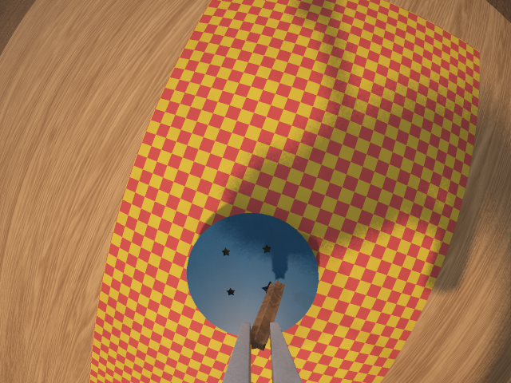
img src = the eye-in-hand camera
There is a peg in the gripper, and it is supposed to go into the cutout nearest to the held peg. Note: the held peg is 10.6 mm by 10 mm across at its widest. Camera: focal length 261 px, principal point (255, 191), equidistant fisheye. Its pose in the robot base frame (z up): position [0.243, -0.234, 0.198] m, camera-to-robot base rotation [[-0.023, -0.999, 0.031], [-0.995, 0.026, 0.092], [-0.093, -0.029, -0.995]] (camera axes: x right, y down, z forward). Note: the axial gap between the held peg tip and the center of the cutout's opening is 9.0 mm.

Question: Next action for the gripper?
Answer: Swing the peg's back end 9 degrees right and 14 degrees toward the camera, pivoting on its tip. Roll it 4 degrees counterclockwise, as seen from its back end. Move the peg 4.8 mm left and 6.8 mm away from the camera. Then slide it straight in.
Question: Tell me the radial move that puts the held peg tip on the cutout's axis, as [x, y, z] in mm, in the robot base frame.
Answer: [-6.4, 5.3, 0.0]
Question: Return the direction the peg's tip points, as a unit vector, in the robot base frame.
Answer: [0.23, -0.17, -0.96]
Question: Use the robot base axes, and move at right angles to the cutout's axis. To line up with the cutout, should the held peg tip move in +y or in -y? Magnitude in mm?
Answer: +y, 5.3 mm
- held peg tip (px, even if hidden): (278, 285)
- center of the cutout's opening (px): (270, 289)
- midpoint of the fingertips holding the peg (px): (260, 326)
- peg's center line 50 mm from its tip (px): (260, 334)
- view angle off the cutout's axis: 20 degrees
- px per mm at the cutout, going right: 1.4
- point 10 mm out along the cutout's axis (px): (270, 294)
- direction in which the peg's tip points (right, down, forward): [0.25, -0.21, 0.95]
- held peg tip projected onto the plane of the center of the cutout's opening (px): (278, 281)
